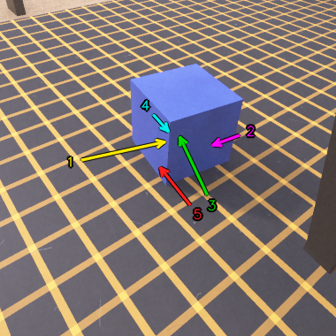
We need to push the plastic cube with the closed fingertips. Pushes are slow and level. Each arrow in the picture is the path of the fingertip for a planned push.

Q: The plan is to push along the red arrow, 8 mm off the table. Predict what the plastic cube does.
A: It slides, and turns clockwise by about 15° (seen from above).
